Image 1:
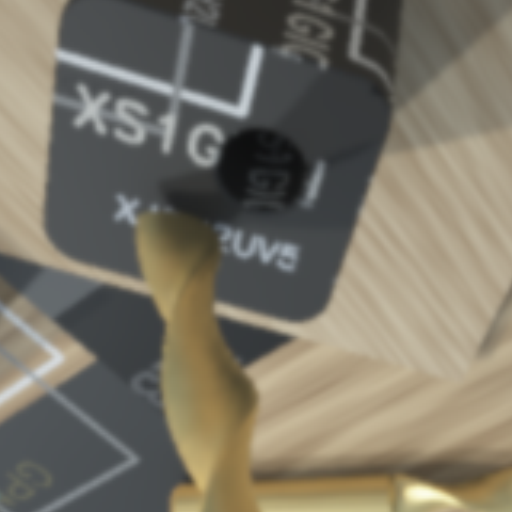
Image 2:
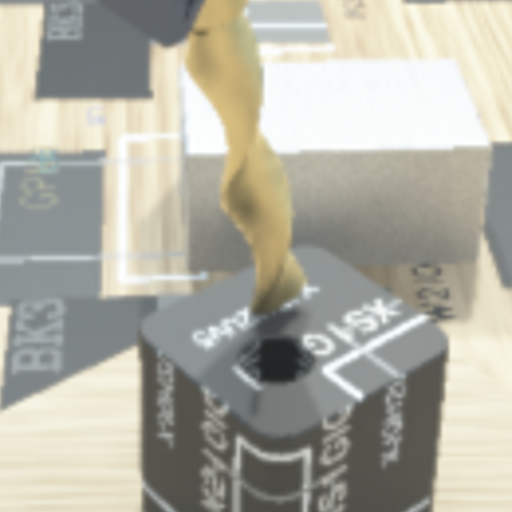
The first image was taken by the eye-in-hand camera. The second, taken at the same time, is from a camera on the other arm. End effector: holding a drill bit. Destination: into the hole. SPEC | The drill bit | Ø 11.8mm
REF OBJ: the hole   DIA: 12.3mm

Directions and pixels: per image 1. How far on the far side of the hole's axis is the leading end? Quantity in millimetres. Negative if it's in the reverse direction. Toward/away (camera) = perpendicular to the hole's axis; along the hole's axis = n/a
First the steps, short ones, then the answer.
Image 1: leading end at (177, 229), hole at (261, 173)
Image 2: leading end at (278, 295), hole at (276, 358)
Let g be the gap along the axis, d the offset away from image 1's camera, and s the offset to the right in image 1
s ≈ -9.3 mm
In image 1 it looks 10.0 mm out along the axis: 0.55 g + 0.83 d + 0.04 s = 10.0
In image 2 it looks 10.9 mm out along the axis: 0.78 g + 0.47 d - 0.41 s = 10.9
Solving: g = 2.6 mm, d = 10.8 mm
Answer: +10.8
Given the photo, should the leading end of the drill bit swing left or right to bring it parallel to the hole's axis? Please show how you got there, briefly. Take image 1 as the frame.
Leading end at (177, 229)
30 mm back along its center line: (207, 377)
If it were straight, that would be at (137, 375)
The difference has a component of 68.9 px right
At about 8.19 px/mm, that's 68.9 / 8.19 = 8.4 mm
Its tail end leans asin(8.4 / 30) = 16° that way, so its leading end points left
Answer: right
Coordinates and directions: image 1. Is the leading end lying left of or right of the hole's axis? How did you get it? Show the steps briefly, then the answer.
Leading end at (177, 229), hole at (261, 173)
Gap along the axis ≈ 2.5 mm
Pushed straight in, it lands at (179, 218)
Its miss has a component of 69.0 px left
Scale that way ≈ 7.41 px/mm
Offset = 69.0 / 7.41 = 9.3 mm
Answer: left
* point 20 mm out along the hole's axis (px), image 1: (242, 265)
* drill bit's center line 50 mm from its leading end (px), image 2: (229, 87)
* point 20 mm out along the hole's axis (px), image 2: (280, 261)
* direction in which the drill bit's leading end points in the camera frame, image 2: [0.12, 0.74, 0.66]
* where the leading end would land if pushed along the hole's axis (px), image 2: (278, 307)
